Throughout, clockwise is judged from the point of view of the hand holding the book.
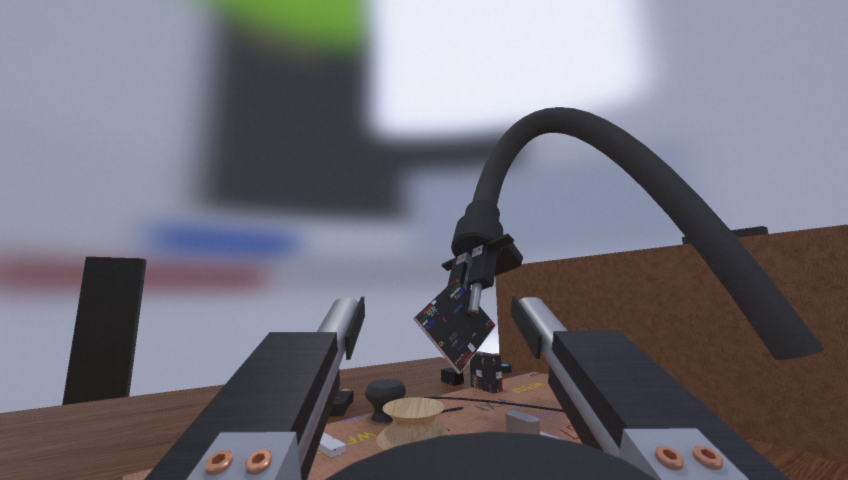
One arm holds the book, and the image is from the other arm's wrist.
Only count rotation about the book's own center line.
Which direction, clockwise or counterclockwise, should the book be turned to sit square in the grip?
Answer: counterclockwise
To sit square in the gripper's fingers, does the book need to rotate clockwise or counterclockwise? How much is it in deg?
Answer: 12.3° counterclockwise
